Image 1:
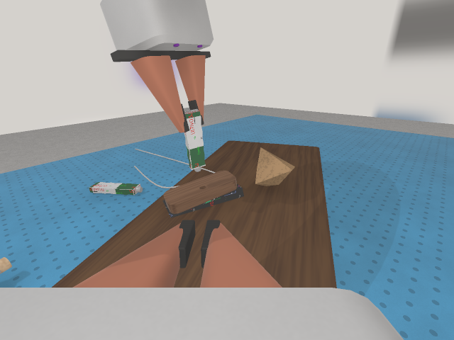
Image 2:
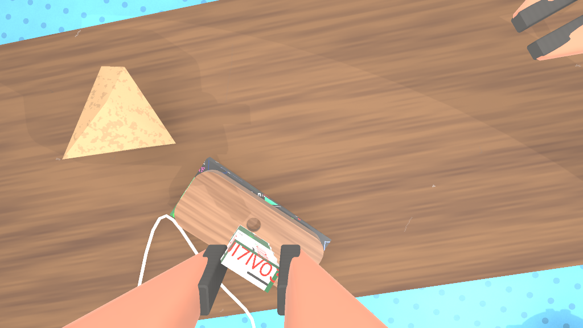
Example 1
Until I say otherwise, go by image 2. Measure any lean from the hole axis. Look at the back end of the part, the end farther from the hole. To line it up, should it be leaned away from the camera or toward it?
Away
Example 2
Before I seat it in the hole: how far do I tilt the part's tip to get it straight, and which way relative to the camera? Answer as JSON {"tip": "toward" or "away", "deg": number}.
{"tip": "toward", "deg": 12}
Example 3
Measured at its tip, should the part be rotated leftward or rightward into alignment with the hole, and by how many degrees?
Rightward, 2°
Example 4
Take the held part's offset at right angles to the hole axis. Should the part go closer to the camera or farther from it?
Closer
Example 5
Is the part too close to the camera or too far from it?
Too far
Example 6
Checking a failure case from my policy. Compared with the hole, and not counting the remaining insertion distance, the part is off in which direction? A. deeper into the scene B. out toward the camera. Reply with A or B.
A
